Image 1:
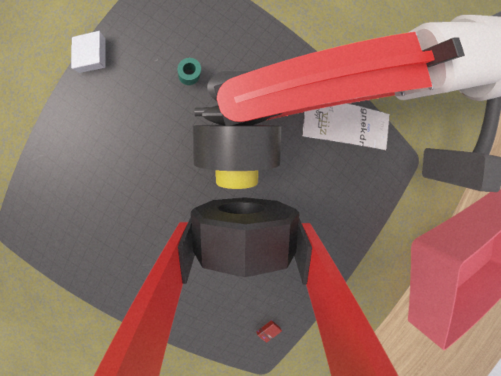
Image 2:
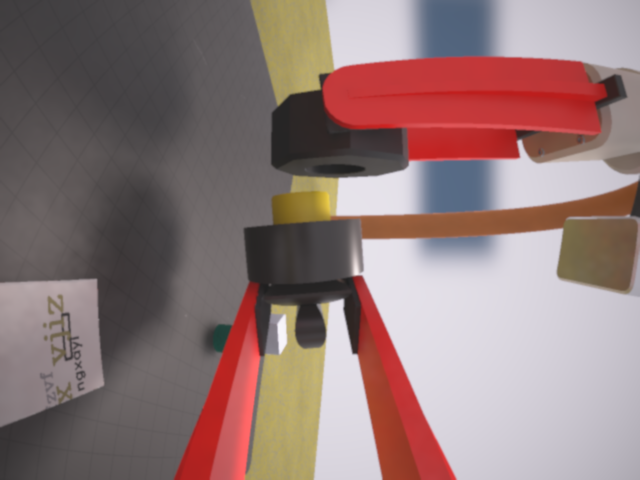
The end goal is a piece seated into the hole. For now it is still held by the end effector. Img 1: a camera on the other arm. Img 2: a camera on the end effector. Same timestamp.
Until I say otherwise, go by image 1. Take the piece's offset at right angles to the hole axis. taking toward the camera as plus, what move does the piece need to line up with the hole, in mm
+15.2 mm

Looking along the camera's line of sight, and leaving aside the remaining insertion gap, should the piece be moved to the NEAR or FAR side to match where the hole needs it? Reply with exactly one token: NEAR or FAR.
NEAR

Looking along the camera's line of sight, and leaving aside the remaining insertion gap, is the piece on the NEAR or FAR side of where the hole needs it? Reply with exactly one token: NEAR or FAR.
FAR

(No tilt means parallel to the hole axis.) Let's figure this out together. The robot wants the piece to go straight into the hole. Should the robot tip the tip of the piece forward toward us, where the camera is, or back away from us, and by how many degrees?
Forward toward us, 4 degrees.

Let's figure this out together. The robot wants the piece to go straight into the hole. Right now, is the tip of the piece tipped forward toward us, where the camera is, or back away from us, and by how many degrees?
Back away from us, 4 degrees.

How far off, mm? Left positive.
2.5 mm
